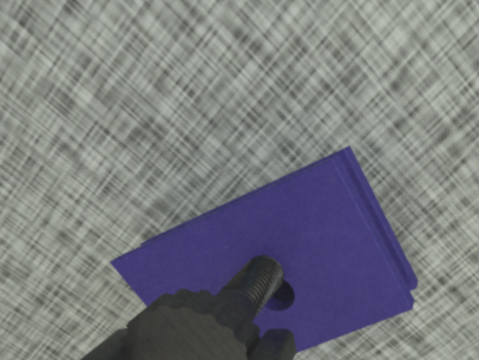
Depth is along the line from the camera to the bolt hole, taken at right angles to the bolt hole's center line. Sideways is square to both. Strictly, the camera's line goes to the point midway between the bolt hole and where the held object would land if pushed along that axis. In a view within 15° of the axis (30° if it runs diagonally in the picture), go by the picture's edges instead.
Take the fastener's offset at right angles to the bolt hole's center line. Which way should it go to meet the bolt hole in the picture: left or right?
Right
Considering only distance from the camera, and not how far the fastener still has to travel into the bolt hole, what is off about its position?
It is too close to the camera
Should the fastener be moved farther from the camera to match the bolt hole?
Yes
